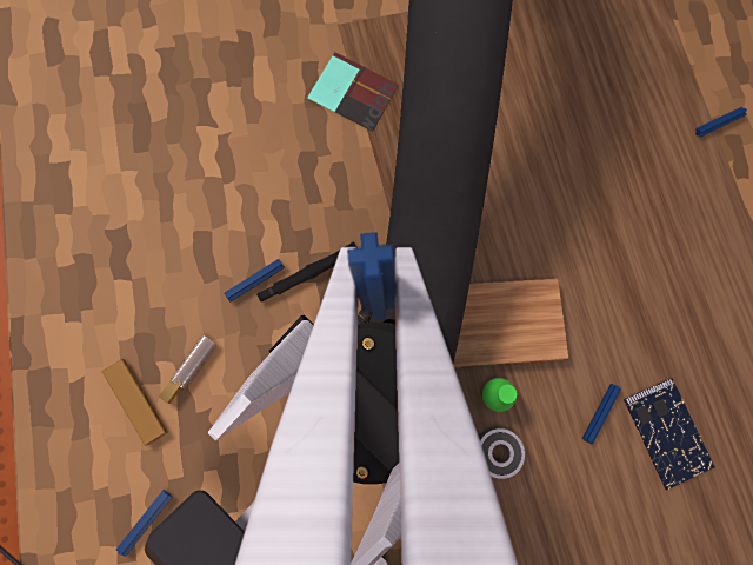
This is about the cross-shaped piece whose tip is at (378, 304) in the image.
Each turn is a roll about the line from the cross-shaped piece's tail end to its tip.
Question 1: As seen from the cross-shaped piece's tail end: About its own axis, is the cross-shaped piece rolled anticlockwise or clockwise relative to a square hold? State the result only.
anticlockwise
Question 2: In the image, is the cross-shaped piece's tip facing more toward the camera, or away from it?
away
